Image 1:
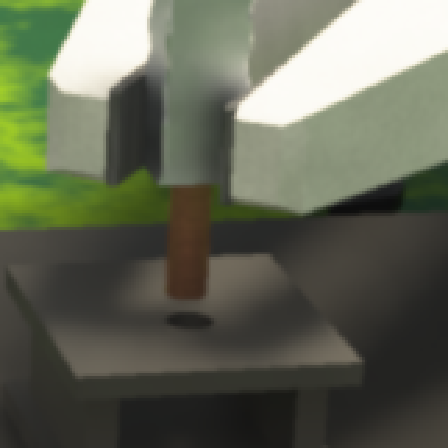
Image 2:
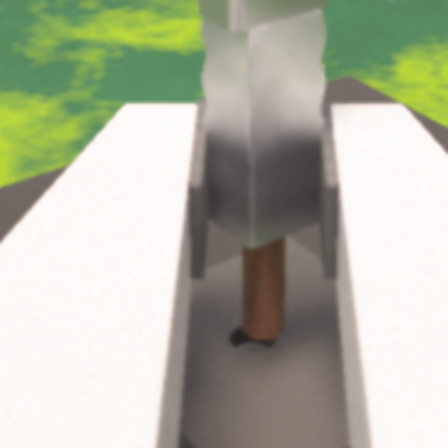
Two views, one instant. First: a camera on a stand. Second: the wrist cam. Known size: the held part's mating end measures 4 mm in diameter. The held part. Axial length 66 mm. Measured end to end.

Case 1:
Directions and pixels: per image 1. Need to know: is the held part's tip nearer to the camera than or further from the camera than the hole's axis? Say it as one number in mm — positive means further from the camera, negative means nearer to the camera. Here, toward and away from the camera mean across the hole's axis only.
1.6

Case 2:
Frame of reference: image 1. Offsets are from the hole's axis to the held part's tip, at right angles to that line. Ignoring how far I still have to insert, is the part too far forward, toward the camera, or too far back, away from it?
It's too far back.
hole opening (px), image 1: [189, 320]
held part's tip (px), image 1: [185, 293]
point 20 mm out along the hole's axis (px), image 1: [200, 119]
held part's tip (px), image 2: [263, 327]
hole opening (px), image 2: [253, 338]
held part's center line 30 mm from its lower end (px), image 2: [263, 38]
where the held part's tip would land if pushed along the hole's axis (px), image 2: [263, 346]
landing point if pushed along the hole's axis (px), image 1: [184, 314]

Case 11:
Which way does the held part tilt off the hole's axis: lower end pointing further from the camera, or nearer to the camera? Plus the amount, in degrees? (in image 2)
0 degrees
